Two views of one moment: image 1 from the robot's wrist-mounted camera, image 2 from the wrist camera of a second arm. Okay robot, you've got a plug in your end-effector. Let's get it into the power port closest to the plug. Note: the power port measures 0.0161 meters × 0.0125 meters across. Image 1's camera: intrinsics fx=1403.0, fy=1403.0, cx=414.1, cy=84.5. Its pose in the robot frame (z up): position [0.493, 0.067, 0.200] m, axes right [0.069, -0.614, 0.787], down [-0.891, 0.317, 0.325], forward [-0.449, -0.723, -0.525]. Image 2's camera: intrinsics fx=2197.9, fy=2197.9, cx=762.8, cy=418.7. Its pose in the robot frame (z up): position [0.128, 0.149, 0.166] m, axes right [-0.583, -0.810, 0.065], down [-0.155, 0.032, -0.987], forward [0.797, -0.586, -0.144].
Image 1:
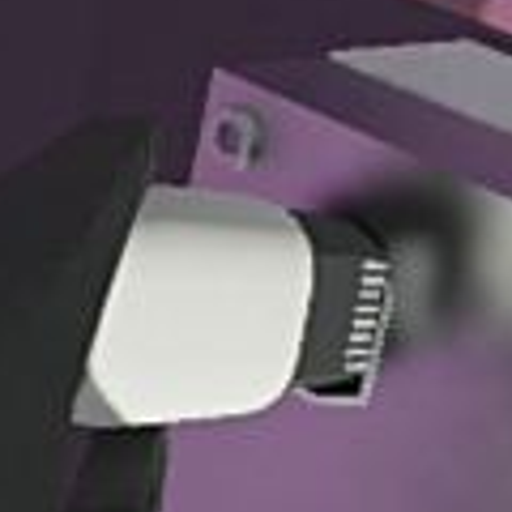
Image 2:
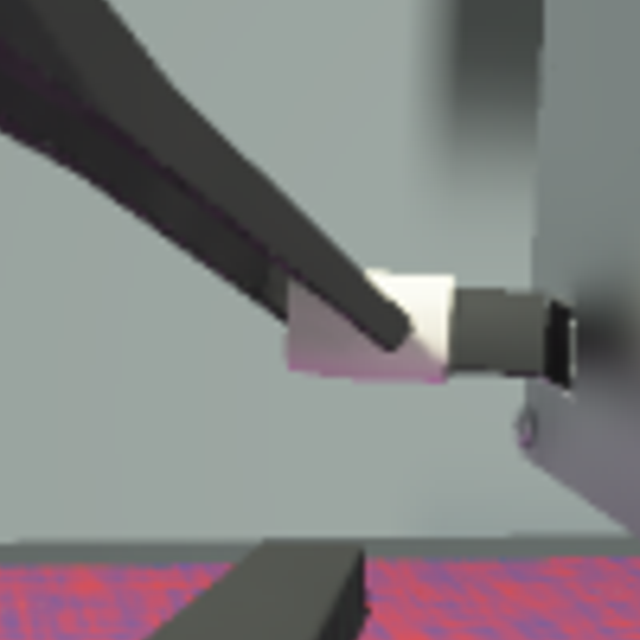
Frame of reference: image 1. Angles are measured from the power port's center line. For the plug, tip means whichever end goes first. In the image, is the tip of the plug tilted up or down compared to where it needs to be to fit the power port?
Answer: down

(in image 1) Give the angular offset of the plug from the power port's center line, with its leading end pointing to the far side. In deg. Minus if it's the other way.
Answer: 7

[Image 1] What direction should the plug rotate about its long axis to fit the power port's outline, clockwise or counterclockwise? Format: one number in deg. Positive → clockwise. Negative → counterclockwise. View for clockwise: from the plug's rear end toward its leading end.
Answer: 11

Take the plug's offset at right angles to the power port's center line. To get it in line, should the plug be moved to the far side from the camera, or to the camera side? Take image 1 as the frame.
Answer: To the far side from the camera, 2 mm.

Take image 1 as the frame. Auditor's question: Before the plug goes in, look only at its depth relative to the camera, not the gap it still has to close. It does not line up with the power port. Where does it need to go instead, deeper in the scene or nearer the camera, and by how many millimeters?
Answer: Deeper in the scene, 2 mm
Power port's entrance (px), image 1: [323, 317]
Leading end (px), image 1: [326, 301]
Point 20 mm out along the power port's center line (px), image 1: [179, 364]
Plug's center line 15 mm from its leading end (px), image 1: [229, 300]
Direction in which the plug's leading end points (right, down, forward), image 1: [0.51, 0.13, 0.85]
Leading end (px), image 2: [544, 334]
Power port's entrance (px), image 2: [559, 344]
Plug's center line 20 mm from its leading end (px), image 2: [410, 328]
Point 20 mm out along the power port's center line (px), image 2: [427, 341]
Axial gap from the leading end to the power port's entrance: 2 mm
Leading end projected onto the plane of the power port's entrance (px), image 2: [555, 335]
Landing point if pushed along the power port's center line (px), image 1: [338, 297]

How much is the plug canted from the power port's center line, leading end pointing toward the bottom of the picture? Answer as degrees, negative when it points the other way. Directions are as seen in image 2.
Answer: 1

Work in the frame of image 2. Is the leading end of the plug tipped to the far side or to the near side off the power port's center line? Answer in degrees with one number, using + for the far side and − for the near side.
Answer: -12

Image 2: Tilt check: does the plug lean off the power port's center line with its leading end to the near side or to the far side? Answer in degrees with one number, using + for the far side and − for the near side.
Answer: -12
